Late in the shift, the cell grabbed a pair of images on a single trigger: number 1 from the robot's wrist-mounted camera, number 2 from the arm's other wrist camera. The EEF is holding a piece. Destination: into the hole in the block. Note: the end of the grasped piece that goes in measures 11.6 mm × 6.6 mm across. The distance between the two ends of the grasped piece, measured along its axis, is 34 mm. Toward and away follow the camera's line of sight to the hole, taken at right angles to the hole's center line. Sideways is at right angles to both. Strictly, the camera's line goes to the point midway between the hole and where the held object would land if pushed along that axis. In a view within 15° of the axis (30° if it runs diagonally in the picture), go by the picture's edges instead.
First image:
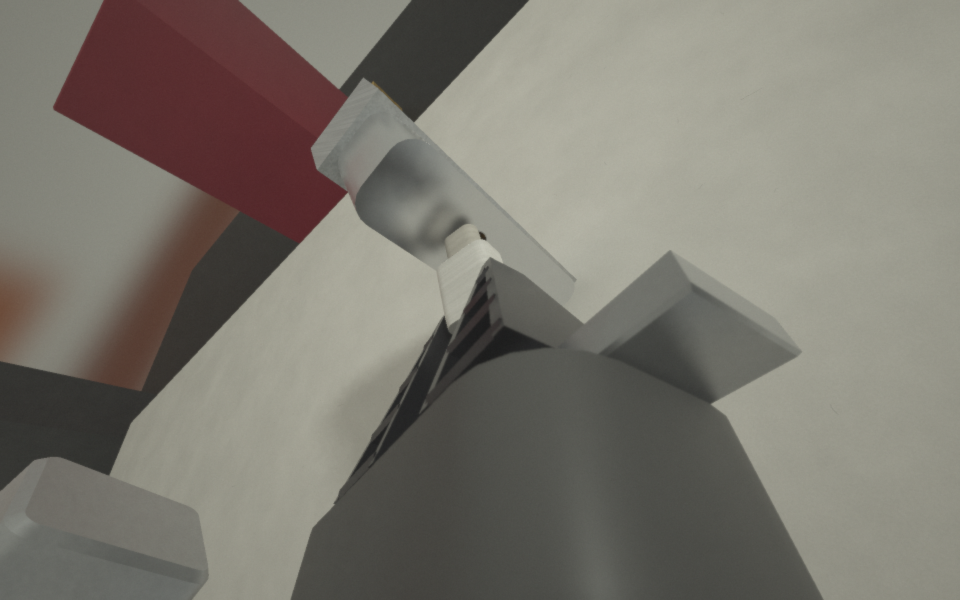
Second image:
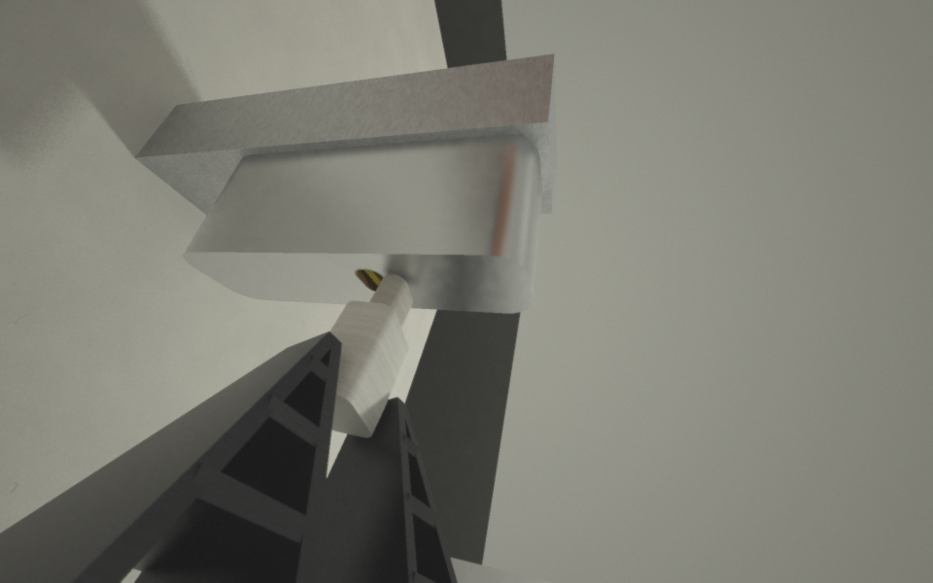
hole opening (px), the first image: (470, 247)
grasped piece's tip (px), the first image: (461, 236)
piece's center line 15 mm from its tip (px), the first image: (470, 270)
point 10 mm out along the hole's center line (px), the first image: (483, 262)
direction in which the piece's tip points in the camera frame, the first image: [-0.20, -0.74, 0.64]
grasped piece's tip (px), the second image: (398, 290)
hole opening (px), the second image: (374, 281)
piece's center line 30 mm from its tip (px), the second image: (343, 397)
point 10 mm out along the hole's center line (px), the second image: (363, 317)
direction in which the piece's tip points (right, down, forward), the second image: [0.24, -0.70, 0.68]
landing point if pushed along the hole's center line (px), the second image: (400, 284)
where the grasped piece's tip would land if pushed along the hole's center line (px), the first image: (458, 234)
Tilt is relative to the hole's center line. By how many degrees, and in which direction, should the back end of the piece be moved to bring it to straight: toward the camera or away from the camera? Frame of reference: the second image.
14°, away from the camera
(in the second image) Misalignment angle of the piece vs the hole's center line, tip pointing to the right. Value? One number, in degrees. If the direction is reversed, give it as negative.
10
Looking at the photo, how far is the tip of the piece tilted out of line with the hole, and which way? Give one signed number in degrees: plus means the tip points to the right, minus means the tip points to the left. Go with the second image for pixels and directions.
10°
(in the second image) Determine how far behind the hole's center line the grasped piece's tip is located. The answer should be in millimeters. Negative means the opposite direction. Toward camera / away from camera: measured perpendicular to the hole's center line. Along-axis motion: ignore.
-2.7
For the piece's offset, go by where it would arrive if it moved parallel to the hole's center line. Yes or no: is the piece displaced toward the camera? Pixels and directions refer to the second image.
Yes
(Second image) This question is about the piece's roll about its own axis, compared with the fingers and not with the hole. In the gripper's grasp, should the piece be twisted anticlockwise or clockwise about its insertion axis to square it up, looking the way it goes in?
Anticlockwise
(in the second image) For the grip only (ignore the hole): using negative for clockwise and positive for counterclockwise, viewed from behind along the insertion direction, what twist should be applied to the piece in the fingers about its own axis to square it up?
21°
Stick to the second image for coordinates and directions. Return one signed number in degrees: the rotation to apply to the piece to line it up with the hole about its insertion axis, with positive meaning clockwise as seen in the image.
-3
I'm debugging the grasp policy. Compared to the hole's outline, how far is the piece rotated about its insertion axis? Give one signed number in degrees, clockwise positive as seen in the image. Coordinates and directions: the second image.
3°
